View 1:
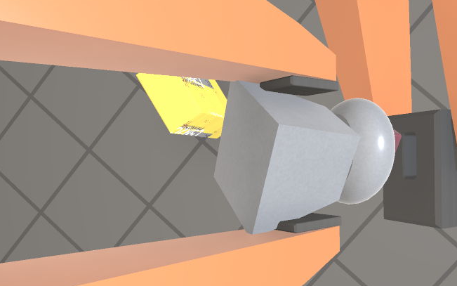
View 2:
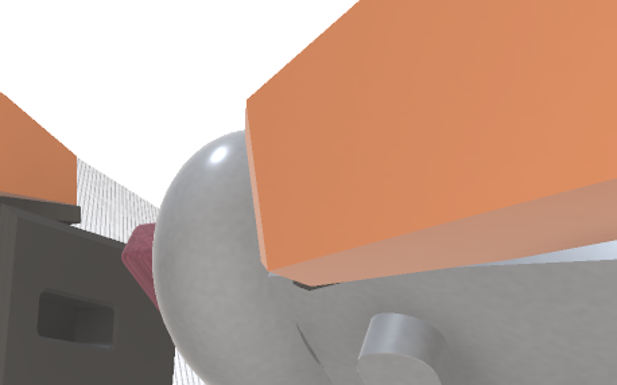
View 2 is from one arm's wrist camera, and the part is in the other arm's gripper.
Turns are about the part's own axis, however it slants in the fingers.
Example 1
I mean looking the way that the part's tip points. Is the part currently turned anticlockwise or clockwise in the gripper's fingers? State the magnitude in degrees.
clockwise, 31°

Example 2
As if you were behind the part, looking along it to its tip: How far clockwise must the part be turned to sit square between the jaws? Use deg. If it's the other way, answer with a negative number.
-31

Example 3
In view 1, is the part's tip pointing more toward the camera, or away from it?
away

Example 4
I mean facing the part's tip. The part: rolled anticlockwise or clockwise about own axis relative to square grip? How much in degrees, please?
anticlockwise, 31°

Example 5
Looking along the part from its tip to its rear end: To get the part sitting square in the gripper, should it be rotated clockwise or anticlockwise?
clockwise
